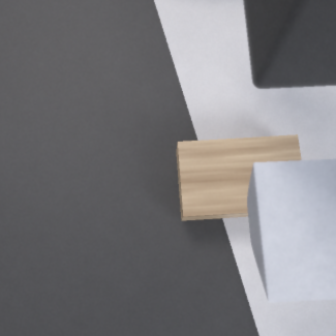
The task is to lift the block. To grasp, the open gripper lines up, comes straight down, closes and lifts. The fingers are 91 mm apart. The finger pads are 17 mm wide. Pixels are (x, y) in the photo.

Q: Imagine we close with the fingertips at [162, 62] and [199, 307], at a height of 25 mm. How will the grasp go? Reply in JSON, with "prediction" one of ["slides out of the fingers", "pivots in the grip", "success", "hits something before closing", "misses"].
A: {"prediction": "misses"}
